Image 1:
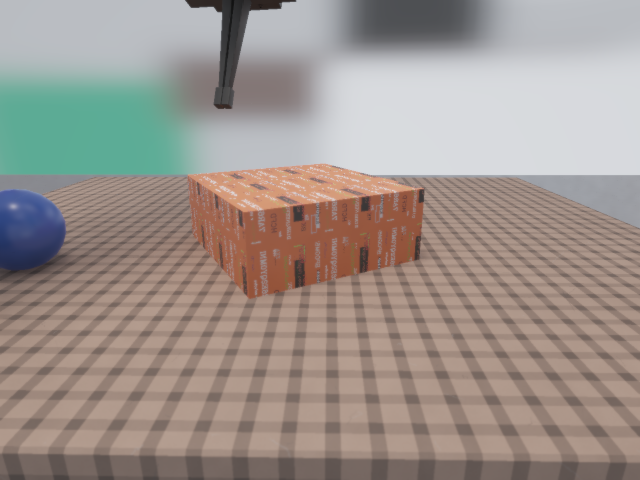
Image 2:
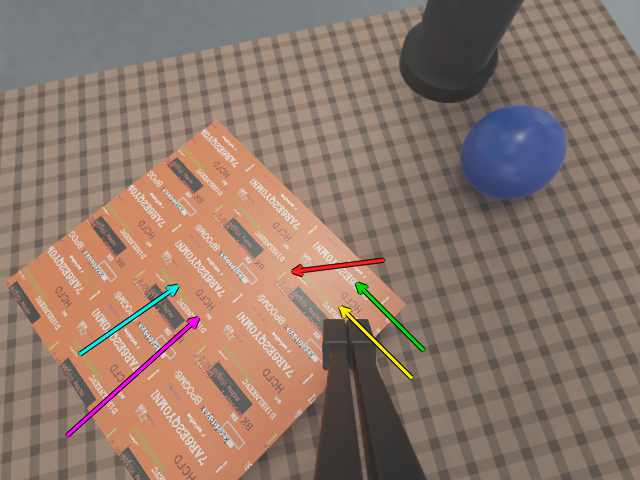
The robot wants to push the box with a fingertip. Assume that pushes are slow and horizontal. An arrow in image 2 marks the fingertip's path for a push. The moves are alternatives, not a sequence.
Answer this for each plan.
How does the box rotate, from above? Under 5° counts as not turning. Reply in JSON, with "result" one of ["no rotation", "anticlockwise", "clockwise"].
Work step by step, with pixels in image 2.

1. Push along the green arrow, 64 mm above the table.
Center of mass: [218, 299]
Path: [423, 349] to [357, 284]
Looking along the push, its line passes 73 mm right of the center of mass.
Pushing on the right turns it counterclockwise.
Answer: {"result": "anticlockwise"}

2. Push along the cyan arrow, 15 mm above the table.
Center of mass: [218, 299]
Path: [80, 353] to [176, 286]
Looking along the push, its line passes 34 mm left of the center of mass.
Pushing on the left turns it clockwise.
Answer: {"result": "clockwise"}
